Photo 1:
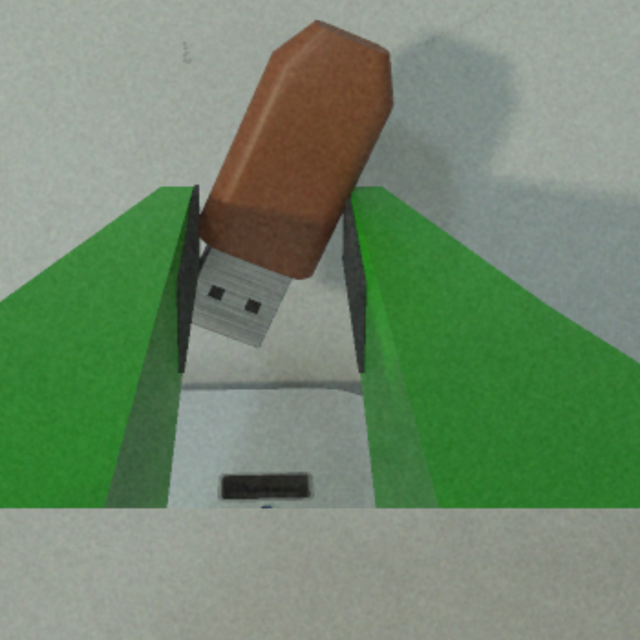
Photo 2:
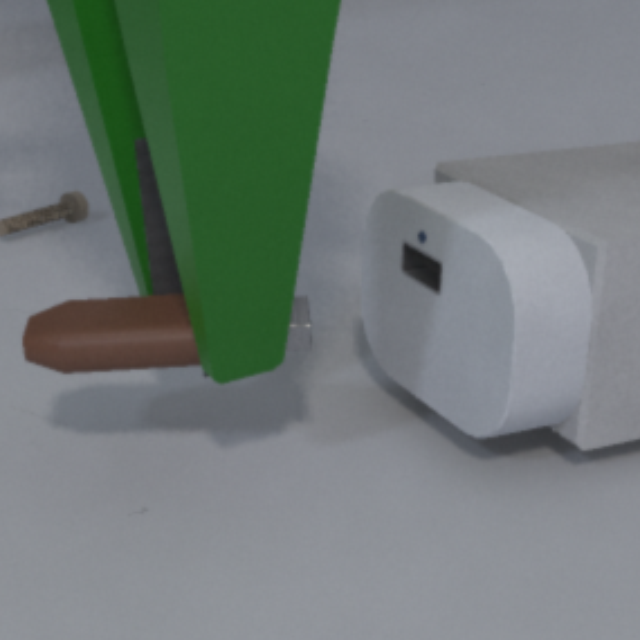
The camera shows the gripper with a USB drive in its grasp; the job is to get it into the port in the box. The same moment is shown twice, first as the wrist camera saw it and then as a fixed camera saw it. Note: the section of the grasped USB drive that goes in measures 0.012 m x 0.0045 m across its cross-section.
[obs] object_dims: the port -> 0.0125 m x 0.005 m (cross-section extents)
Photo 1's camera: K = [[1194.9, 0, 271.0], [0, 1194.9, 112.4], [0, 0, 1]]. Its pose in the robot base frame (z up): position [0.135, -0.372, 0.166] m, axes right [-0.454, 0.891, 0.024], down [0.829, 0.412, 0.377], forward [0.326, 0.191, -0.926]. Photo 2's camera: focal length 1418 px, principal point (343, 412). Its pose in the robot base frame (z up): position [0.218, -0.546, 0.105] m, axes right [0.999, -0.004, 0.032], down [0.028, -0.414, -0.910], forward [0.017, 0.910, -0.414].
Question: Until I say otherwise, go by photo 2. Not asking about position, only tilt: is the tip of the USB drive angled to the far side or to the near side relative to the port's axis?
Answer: near side
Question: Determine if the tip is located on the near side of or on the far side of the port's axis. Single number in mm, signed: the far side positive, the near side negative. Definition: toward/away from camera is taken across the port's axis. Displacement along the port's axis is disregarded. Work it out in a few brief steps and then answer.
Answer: Photo 2: tip at (309, 322), port at (421, 267)
Photo 1: tip at (219, 326), port at (265, 486)
Let g be the gap along the axis, d the offset away from photo 2's camera, and s the offset downward in photo 2
s ≈ 6.2 mm
In photo 2 it looks 18.7 mm out along the axis: 0.87 g + 0.49 d - 0.01 s = 18.7
In photo 1 it looks -6.3 mm across the axis (right is positive): 0.92 d - 0.39 s = -6.3
Solving: g = 23.9 mm, d = -4.2 mm
Answer: -4.2
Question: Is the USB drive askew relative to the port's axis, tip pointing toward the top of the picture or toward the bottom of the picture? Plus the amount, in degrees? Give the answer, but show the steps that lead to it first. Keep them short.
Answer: Tip at (309, 322)
30 mm back along its center line: (120, 333)
If it were straight, that would be at (130, 350)
The difference has a component of 17.3 px toward the top of the picture
At about 6.53 px/mm, that's 17.3 / 6.53 = 2.6 mm
Its tail end leans asin(2.6 / 30) = 5° that way, so its tip points toward the bottom of the picture
Answer: 5° down
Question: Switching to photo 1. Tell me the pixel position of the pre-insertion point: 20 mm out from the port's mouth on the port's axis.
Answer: (264, 367)
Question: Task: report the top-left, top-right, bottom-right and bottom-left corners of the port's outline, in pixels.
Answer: (221, 476), (309, 474), (310, 497), (221, 499)
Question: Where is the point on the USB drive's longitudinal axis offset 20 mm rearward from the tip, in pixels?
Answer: (276, 202)
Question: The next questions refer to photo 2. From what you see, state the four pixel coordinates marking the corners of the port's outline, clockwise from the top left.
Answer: (403, 242), (441, 264), (439, 293), (402, 270)
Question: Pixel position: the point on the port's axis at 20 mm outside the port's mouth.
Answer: (315, 282)
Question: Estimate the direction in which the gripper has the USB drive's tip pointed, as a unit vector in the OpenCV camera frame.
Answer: [1.00, -0.06, 0.05]
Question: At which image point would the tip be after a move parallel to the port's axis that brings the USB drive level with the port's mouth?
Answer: (438, 302)
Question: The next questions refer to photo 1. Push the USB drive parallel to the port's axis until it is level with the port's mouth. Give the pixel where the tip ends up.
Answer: (222, 468)
